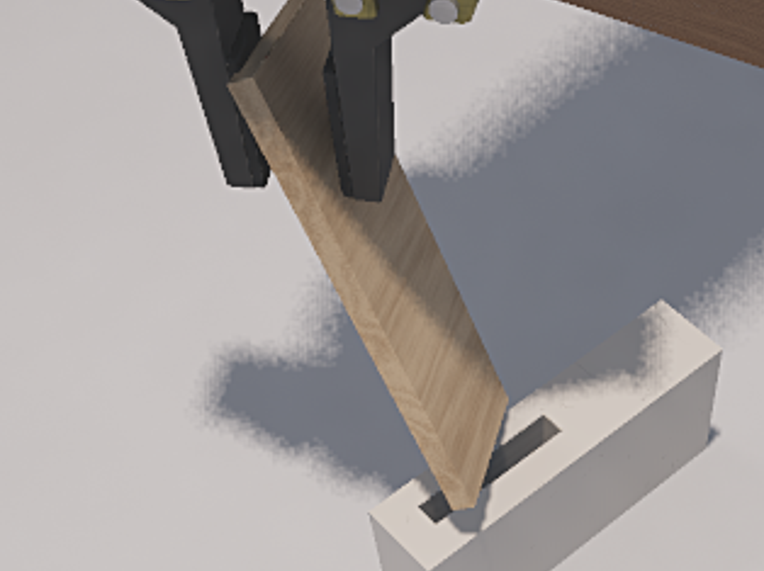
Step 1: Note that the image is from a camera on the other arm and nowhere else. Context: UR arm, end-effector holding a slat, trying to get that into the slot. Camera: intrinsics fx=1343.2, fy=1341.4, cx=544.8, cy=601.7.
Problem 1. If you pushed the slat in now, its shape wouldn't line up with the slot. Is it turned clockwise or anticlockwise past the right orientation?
It's turned anticlockwise past it.
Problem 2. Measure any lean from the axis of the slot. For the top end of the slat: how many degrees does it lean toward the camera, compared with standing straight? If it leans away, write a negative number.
-19°
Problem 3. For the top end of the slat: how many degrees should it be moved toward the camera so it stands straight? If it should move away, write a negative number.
+19°
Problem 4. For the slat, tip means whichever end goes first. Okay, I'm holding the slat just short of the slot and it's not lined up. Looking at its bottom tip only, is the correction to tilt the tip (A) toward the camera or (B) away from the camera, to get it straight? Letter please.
B
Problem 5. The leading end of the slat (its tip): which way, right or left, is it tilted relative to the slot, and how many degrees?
Right, 18°
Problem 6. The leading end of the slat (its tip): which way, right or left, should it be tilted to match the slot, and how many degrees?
Left, 18°
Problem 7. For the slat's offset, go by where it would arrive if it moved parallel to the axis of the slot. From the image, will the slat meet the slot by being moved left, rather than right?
No
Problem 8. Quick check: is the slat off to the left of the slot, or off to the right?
It's off to the left.
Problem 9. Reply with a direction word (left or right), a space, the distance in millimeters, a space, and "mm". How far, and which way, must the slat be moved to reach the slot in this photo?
right 1.8 mm
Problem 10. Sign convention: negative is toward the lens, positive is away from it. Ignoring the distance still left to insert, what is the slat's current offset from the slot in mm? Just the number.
-1.3
